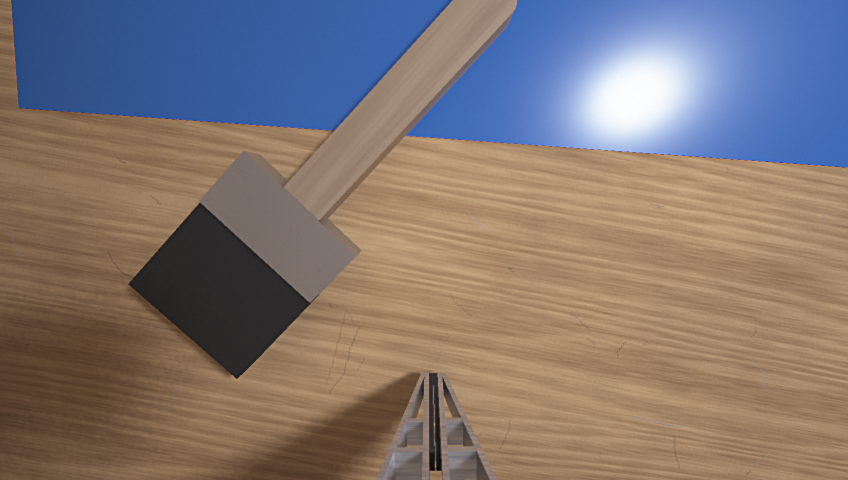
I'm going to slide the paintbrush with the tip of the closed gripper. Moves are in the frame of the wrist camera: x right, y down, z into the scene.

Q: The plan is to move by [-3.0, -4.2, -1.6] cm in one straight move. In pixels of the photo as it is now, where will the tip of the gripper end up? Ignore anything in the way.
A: [354, 284]

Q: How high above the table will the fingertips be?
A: 1.7 cm

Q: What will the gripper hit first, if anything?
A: Nothing

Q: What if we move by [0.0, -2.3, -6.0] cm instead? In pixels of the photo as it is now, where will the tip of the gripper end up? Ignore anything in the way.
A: [440, 385]

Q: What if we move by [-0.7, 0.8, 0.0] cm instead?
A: [417, 400]

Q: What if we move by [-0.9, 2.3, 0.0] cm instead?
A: [411, 434]

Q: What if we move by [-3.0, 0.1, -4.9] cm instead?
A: [330, 456]
